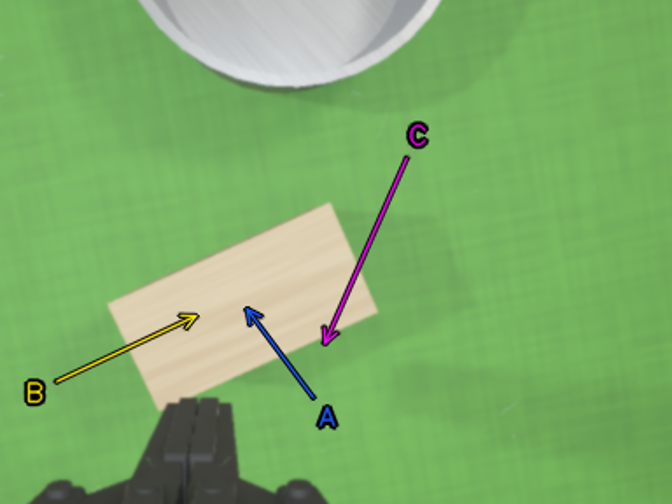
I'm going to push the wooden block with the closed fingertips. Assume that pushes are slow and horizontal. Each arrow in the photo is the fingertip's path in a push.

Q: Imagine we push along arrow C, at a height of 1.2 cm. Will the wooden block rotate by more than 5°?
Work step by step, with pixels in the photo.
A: The push goes from (406, 157) to (325, 342).
In the photo, it goes mostly down.
The center of mass is at (242, 299).
The push's line passes right of the center of mass.
Pushing down, right of the center of mass, turns it clockwise.
Answer: Yes
